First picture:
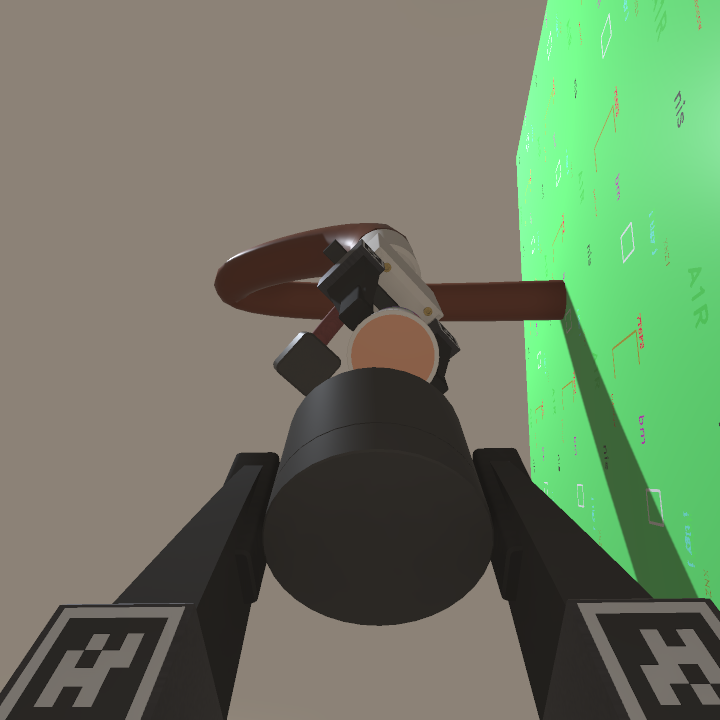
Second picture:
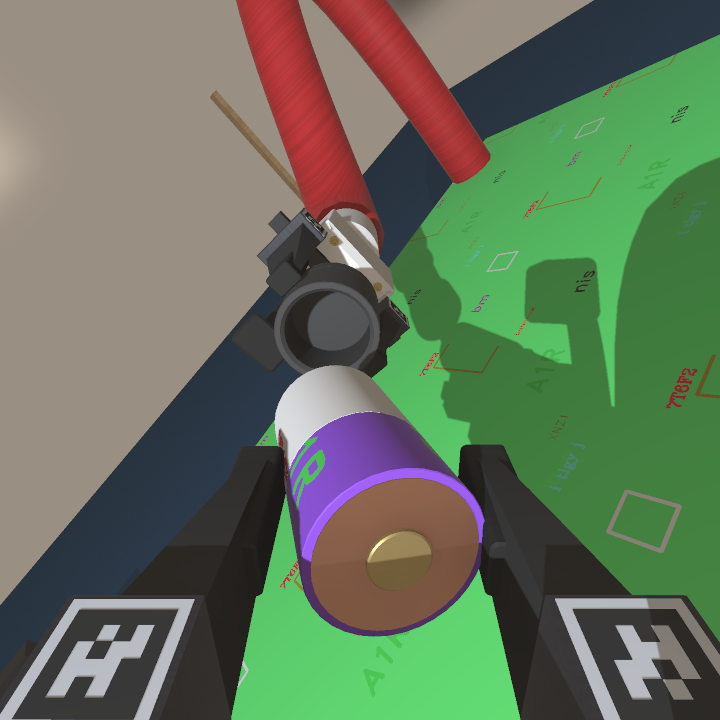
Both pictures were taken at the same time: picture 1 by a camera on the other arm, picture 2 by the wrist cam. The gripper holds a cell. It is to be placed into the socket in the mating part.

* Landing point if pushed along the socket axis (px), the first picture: (403, 450)
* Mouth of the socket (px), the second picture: (327, 333)
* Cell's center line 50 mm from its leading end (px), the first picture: (394, 343)
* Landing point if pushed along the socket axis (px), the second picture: (342, 343)
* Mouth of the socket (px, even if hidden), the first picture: (375, 444)
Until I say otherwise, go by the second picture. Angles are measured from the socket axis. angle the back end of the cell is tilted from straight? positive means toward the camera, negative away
+11°
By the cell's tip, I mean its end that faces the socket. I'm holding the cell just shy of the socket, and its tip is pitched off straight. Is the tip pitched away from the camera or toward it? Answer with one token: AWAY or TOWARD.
AWAY
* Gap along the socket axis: 58 mm
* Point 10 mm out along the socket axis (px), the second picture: (324, 343)
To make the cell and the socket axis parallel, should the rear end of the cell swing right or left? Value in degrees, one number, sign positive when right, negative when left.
-13
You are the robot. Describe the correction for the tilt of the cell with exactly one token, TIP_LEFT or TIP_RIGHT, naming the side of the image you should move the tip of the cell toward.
TIP_RIGHT
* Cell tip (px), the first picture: (392, 356)
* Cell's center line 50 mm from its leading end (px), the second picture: (380, 519)
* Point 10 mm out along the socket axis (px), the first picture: (374, 423)
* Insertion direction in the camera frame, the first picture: [-0.02, 0.41, -0.91]
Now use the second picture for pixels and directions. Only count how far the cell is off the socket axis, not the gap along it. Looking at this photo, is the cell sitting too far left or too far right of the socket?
It's sitting too far right.
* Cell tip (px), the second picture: (332, 419)
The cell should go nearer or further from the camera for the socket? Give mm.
Nearer, 3 mm.
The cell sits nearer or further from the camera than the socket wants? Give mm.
Further, 3 mm.
